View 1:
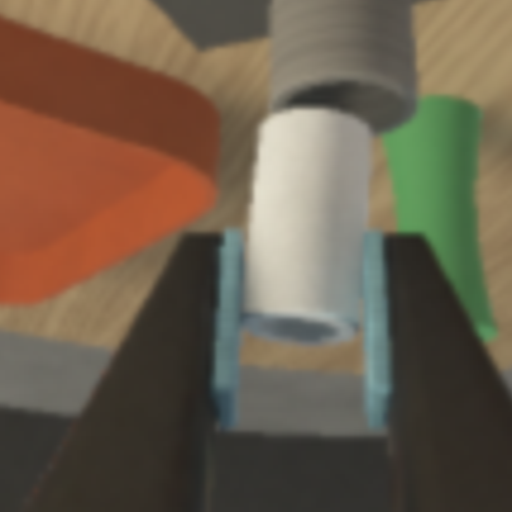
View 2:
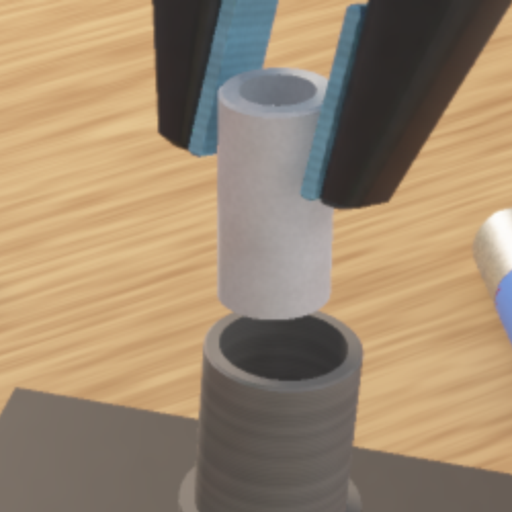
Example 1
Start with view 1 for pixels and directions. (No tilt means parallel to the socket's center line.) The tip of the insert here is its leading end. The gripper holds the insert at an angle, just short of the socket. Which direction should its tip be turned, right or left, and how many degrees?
Left, 4 degrees
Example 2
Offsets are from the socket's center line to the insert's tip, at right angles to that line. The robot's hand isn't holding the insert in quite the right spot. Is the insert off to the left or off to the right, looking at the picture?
It's off to the left.
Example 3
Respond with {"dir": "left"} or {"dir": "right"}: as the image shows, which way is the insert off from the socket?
{"dir": "left"}
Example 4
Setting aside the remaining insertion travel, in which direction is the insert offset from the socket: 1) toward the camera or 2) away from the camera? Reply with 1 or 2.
1
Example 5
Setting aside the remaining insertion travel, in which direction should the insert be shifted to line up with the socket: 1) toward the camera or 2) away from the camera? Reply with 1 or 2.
2
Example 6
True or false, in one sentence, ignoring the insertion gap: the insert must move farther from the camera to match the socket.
True, it must move farther from the camera.
